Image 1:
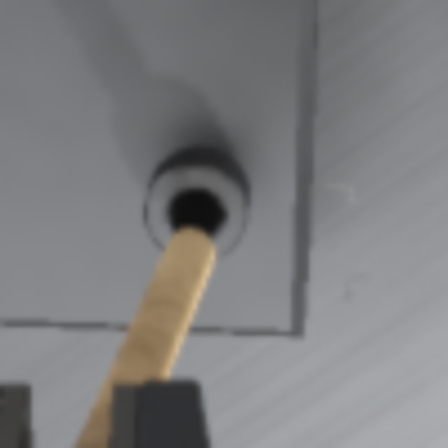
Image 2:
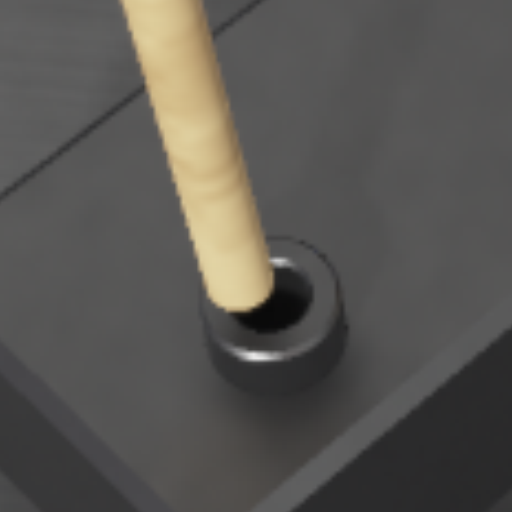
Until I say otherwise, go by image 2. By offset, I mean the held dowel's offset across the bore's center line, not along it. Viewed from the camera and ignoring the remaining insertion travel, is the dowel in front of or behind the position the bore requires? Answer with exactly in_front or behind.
in_front

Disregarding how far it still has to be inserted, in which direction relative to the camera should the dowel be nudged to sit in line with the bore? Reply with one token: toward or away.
away

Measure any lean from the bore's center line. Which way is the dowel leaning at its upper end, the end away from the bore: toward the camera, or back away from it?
Back away from it

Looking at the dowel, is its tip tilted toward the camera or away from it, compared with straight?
toward

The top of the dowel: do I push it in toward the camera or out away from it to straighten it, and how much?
In toward the camera, 4 degrees

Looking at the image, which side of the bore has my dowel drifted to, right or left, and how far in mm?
Left, 1.8 mm

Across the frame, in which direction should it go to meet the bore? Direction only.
right

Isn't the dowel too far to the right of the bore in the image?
No

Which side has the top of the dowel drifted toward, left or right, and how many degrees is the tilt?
Left, 2°
